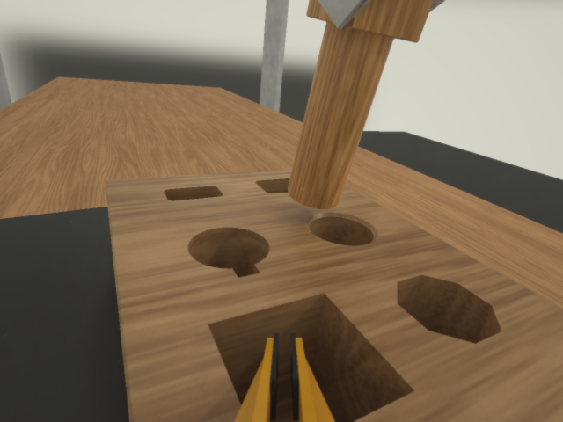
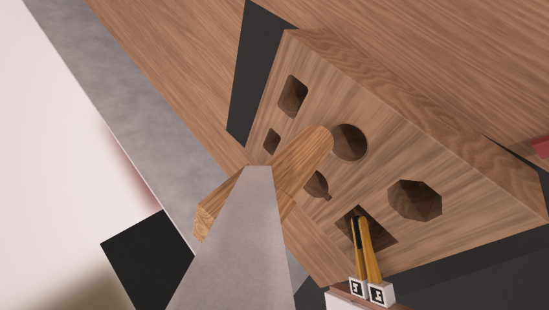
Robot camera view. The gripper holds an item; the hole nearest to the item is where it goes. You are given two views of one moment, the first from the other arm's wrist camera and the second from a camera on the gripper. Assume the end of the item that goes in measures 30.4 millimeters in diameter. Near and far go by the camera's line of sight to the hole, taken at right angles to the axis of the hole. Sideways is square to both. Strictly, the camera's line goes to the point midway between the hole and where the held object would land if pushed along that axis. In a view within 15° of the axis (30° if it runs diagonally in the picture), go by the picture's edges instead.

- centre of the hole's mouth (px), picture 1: (341, 227)
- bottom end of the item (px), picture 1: (313, 194)
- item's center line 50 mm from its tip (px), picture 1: (338, 107)
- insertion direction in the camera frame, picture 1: [-0.10, 0.90, 0.41]
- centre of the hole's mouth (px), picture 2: (345, 143)
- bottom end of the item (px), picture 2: (317, 140)
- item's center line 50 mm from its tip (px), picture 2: (290, 169)
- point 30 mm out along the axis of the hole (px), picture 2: (328, 157)
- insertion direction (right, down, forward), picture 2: [0.67, -0.39, 0.64]
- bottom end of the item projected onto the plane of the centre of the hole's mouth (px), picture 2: (324, 135)
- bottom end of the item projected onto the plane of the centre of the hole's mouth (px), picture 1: (310, 214)

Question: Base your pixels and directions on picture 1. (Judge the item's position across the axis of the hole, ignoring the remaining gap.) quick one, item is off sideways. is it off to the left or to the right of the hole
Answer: to the left

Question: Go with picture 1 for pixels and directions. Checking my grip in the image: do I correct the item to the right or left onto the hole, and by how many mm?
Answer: Right, 18.6 mm

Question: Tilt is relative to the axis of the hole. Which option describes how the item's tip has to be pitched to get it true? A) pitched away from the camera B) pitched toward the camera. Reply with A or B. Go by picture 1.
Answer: B

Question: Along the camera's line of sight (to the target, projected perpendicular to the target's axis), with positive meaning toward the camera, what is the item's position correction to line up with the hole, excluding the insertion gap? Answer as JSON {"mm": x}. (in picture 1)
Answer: {"mm": 10.6}

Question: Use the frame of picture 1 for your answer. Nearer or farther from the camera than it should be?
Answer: farther
